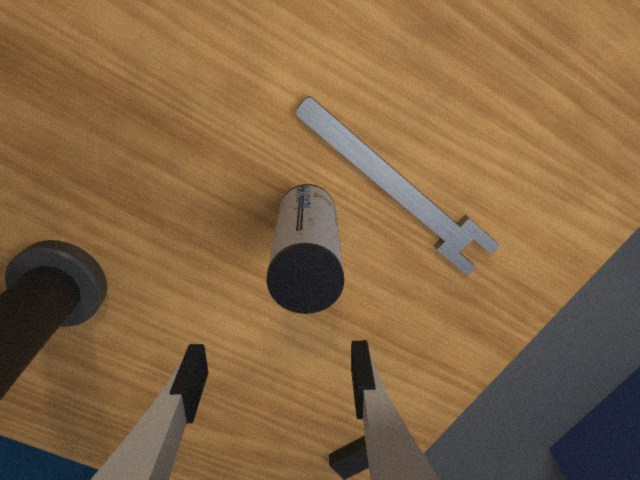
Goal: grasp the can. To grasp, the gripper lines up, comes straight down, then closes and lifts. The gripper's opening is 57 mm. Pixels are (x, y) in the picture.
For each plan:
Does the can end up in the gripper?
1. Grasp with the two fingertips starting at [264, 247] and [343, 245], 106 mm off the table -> Yes.
